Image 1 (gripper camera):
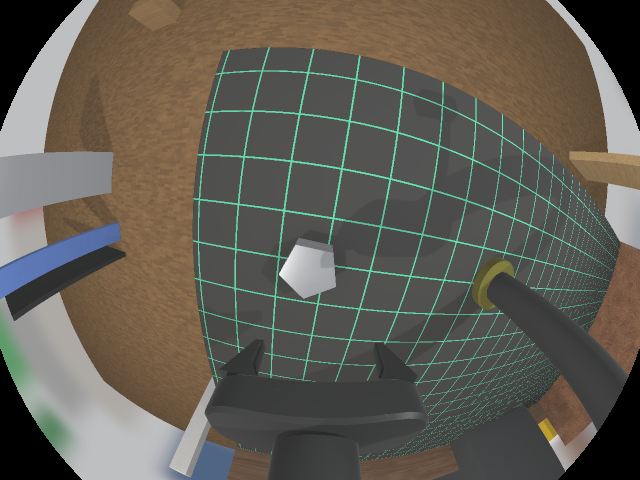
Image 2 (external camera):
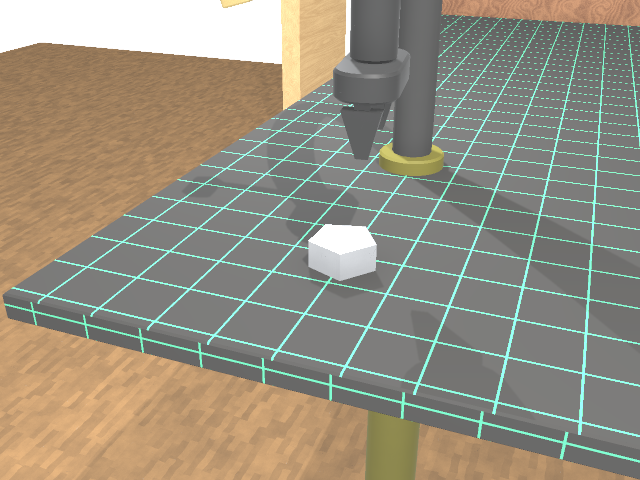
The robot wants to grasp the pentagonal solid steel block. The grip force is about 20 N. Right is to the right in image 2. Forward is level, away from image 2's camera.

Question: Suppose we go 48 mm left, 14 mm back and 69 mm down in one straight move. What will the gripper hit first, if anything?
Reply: Nothing
